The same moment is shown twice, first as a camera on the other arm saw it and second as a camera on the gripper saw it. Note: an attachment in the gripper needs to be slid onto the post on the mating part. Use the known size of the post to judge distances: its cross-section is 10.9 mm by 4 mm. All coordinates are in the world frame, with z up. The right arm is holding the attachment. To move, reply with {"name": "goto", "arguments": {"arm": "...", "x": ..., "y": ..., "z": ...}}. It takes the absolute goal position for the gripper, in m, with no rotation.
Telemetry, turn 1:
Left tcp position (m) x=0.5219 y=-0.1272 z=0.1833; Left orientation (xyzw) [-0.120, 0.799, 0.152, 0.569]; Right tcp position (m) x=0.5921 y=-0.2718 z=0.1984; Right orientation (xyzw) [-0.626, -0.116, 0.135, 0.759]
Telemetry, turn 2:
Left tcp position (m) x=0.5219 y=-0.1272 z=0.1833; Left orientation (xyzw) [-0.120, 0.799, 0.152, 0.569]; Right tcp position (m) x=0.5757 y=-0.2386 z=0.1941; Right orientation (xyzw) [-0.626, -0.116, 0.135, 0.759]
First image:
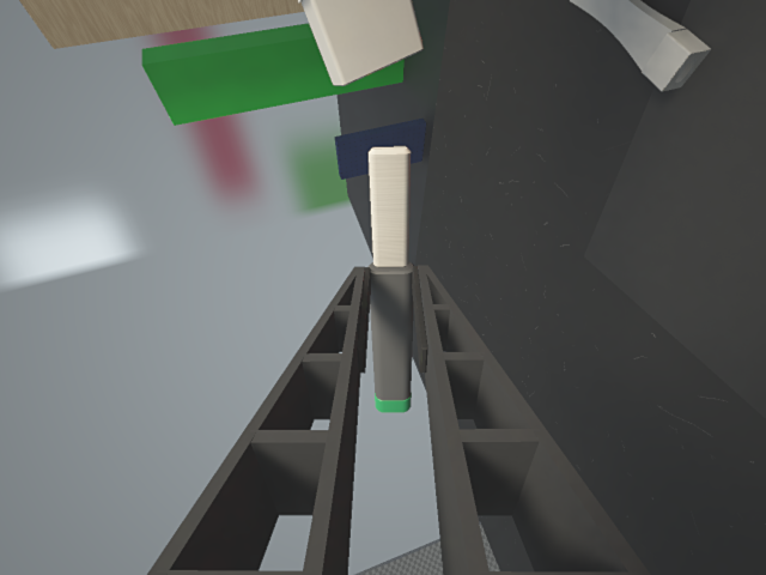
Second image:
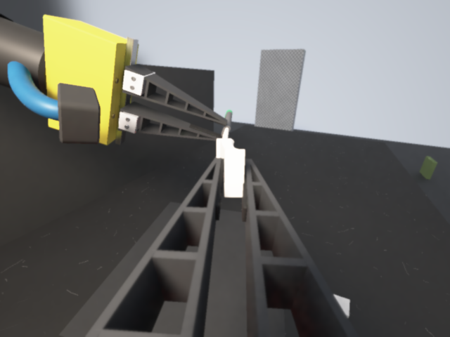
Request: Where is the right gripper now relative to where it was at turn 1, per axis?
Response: x=-0.0164 y=0.0332 z=-0.0043

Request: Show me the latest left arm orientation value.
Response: [-0.120, 0.799, 0.152, 0.569]
